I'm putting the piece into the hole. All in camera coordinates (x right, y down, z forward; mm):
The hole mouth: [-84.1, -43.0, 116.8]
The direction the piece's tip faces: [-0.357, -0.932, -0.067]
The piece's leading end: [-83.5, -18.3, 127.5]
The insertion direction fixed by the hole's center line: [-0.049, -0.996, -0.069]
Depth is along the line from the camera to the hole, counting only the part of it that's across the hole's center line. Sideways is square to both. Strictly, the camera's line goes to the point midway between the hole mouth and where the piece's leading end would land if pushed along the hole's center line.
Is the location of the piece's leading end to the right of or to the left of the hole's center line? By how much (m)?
Right, 0.0044 m
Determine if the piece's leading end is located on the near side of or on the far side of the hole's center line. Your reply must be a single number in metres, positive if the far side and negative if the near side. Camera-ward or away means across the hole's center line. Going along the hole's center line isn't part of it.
0.0078
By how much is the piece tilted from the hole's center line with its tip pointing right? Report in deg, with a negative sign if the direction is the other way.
-15.1
